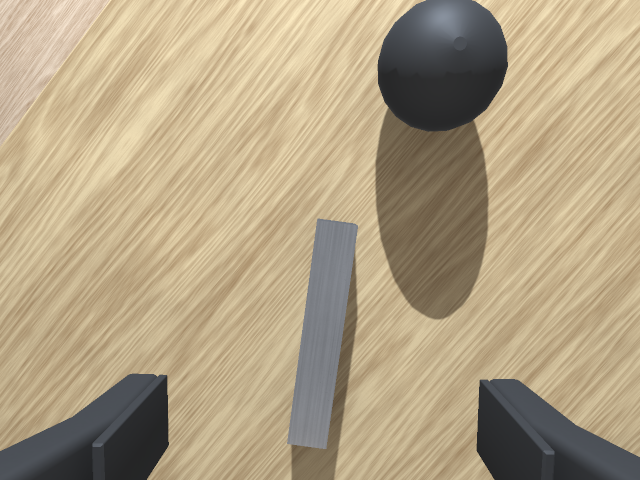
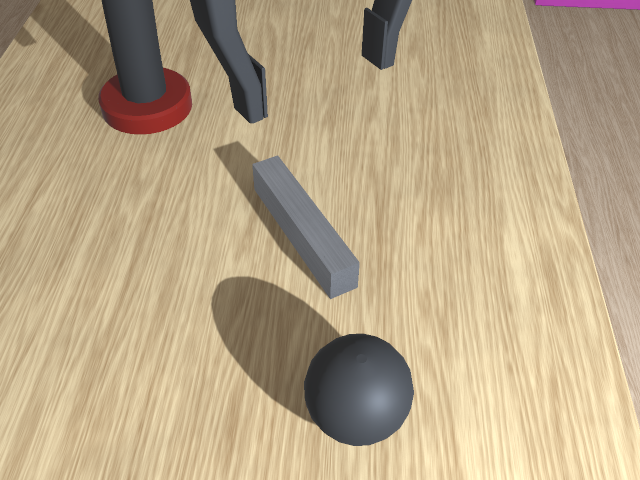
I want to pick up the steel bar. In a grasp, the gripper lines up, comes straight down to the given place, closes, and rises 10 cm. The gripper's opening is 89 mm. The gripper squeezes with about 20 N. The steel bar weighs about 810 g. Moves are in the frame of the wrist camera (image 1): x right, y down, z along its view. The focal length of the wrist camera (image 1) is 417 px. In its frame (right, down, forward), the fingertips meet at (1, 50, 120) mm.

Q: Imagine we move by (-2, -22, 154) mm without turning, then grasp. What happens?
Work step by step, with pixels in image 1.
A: Open fingertips: (250, 281) and (385, 283)
Their height above the table: 6 mm
Way in: clear.
The fingers overlap it by 24 mm from their tips.
Width at the pads: 25 mm
Once gripped, the pads press on it head-on.
Weight: about 810 g
Center of mass: (321, 329), 29 mm horizontally from the middle of where it's gripped
The pads can hold that.
Answer: It's held firmly, and lifts cleanly.

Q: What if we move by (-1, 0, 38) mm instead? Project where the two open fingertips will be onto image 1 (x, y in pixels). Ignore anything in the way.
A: (202, 368) and (437, 372)

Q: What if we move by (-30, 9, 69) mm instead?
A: (157, 367) and (354, 370)

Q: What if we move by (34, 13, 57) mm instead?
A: (297, 385) and (507, 388)

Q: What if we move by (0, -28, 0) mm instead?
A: (168, 312) and (477, 316)
